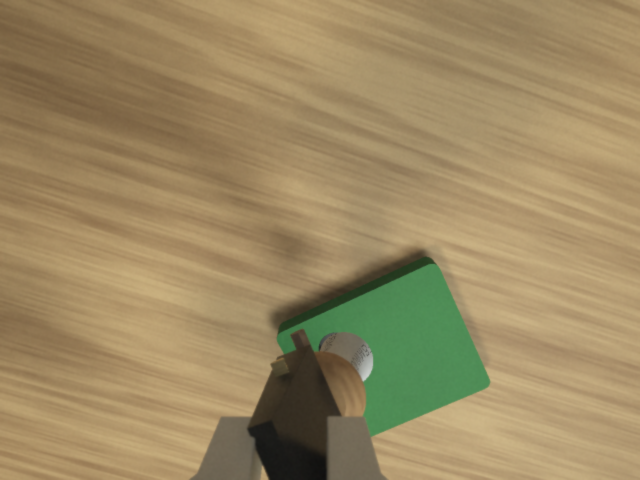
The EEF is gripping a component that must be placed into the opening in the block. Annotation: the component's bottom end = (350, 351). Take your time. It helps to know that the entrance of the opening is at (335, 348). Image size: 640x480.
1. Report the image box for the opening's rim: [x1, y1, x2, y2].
[319, 333, 352, 363]

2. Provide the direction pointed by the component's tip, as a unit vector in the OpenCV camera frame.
[0.27, -0.08, 0.96]

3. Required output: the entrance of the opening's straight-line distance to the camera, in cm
19.4 cm

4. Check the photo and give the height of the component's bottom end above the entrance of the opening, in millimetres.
31.0 mm

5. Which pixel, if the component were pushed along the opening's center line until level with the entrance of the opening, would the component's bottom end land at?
(345, 315)

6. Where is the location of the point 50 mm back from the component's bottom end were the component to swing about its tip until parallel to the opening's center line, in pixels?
(364, 453)

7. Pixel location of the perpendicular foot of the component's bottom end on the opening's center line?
(338, 390)

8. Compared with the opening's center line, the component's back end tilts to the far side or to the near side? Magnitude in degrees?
near side, 11°

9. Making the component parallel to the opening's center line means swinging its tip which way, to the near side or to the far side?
near side

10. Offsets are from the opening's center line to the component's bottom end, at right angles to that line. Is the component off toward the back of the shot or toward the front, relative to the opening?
Toward the front

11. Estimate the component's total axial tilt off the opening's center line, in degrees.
18°
